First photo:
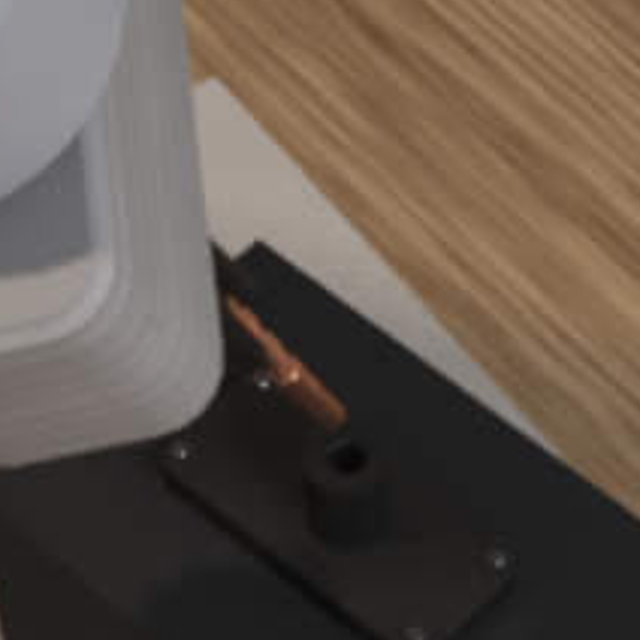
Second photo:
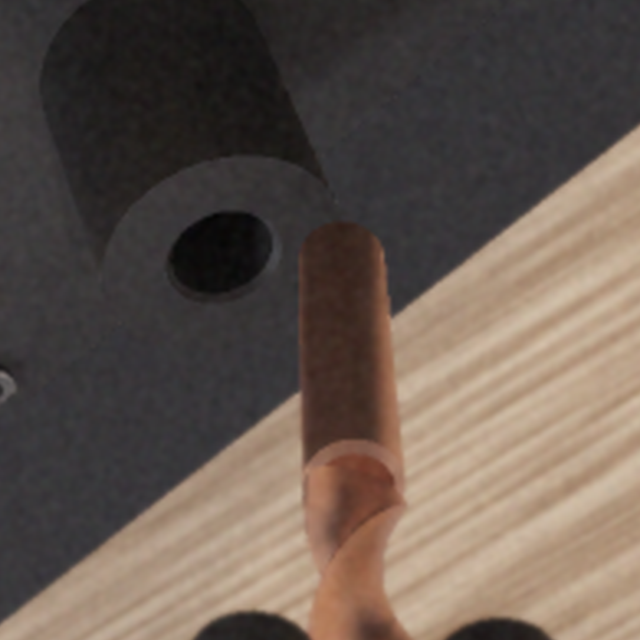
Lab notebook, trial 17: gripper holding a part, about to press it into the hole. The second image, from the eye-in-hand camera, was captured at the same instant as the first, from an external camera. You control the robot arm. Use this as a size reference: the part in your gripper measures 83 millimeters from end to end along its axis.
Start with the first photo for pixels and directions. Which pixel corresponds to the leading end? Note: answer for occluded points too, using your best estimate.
(331, 416)
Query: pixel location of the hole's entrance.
(347, 457)
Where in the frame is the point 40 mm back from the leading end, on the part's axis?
(279, 364)
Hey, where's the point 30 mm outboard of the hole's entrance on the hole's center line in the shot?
(344, 381)
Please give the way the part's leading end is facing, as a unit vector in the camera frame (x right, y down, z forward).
[0.25, 0.22, 0.94]
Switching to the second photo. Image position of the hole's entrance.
(224, 257)
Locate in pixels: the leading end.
(341, 258)
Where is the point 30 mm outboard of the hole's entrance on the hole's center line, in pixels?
(327, 523)
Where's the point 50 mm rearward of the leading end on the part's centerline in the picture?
(360, 593)
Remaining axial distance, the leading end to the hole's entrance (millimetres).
5.1 mm
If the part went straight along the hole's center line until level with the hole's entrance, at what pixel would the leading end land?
(323, 217)
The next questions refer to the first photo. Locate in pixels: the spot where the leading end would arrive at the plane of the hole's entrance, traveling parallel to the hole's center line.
(331, 429)
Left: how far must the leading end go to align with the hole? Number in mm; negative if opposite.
-3.4
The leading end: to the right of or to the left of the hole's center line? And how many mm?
left, 3.4 mm
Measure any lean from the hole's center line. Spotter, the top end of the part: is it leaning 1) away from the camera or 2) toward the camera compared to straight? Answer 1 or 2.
2
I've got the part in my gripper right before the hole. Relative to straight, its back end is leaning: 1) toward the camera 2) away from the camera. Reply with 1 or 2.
1
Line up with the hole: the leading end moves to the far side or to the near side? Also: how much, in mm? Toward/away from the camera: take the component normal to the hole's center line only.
near side, 8.1 mm
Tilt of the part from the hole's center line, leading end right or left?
right
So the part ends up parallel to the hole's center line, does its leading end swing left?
yes
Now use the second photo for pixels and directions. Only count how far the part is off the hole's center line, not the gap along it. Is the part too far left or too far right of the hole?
right
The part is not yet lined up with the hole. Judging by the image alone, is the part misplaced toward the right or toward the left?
Toward the right
